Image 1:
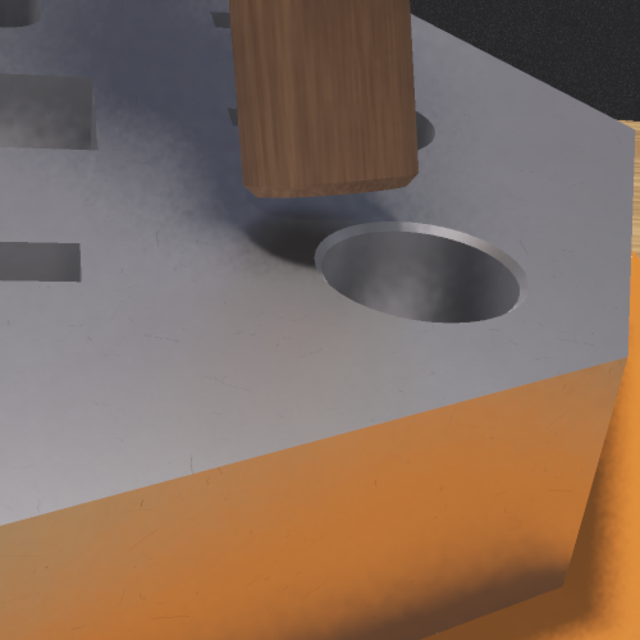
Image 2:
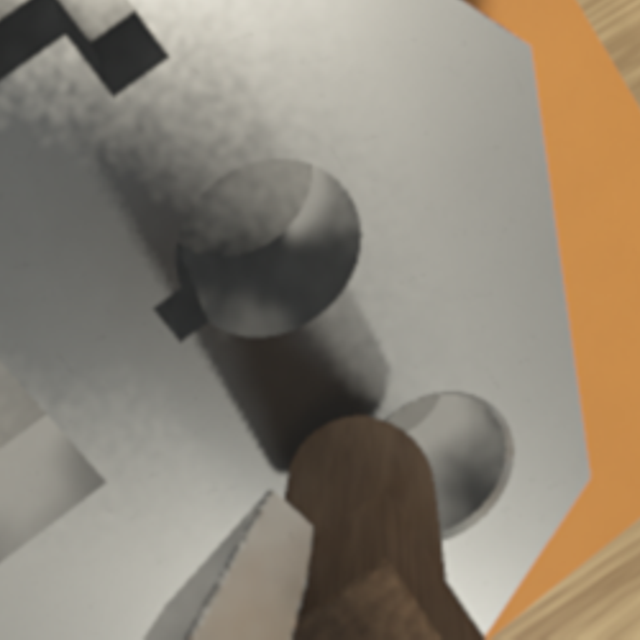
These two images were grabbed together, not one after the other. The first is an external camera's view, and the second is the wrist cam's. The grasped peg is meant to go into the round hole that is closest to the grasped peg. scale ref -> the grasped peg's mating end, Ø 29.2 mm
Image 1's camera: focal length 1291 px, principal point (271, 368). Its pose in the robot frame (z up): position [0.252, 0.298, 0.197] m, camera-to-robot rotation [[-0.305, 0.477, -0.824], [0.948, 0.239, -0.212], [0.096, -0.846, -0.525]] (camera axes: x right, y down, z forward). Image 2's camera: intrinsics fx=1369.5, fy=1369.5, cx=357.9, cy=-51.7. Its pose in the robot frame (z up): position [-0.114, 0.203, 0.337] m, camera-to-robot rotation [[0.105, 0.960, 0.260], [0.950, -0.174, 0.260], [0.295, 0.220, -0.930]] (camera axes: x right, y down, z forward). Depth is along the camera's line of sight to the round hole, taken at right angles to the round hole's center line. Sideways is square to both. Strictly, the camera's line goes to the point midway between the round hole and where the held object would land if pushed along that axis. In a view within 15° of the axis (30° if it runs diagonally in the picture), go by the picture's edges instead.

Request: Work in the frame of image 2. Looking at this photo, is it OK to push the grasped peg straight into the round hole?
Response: No. Swing the grasped peg's tail end 9 degrees right and 21 degrees away from the camera, pivoting on its tip. Move the grasped peg 15 mm right and 12 mm away from the camera. Then push it straight in.
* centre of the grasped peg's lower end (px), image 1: (331, 190)
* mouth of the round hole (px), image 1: (421, 268)
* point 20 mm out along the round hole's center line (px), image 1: (441, 154)
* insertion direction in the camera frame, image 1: [-0.10, 0.85, 0.53]
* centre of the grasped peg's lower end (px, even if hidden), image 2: (360, 488)
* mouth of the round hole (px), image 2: (435, 469)
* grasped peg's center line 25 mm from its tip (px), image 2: (359, 538)
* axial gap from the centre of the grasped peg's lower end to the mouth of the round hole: 7 mm
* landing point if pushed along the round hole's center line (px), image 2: (350, 466)
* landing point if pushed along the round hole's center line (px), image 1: (326, 230)
